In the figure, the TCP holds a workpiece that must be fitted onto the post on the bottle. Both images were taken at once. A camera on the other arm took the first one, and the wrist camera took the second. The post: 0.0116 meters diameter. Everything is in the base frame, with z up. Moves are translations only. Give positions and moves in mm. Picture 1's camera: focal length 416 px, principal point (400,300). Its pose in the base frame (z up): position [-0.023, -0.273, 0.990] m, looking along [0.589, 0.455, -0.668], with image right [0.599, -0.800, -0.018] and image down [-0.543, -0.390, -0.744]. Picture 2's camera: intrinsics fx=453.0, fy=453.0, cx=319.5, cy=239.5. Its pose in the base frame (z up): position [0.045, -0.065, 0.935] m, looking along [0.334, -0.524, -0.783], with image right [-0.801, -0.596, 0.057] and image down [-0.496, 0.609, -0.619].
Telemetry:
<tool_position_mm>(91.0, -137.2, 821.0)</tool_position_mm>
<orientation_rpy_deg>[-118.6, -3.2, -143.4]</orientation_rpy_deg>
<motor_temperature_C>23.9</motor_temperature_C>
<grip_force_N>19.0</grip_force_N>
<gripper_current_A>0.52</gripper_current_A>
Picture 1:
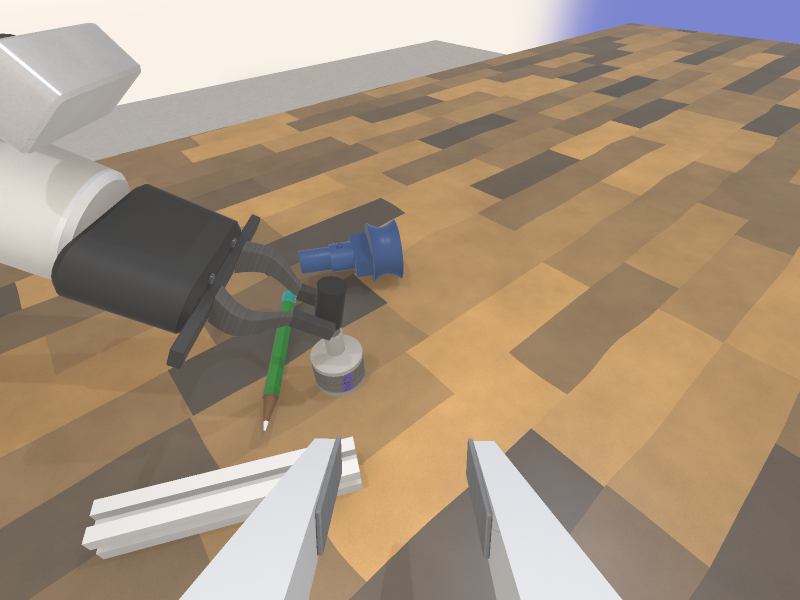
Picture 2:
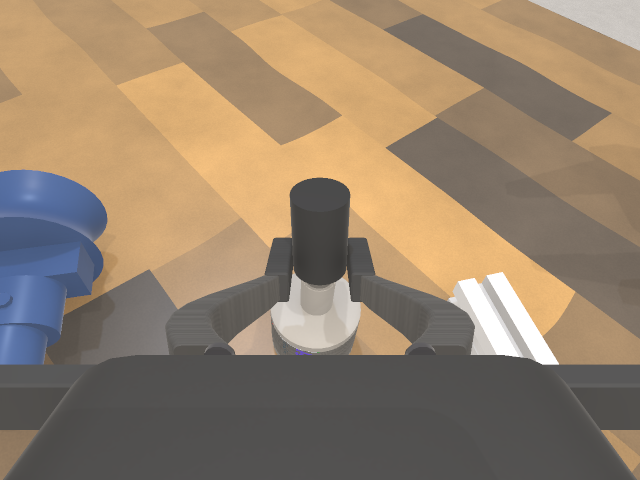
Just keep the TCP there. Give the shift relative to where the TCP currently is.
(0.0, 0.0, 0.0)

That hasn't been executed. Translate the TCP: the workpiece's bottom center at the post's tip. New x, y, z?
(91.9, -138.5, 813.3)

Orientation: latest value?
[-118.6, -3.2, -143.4]
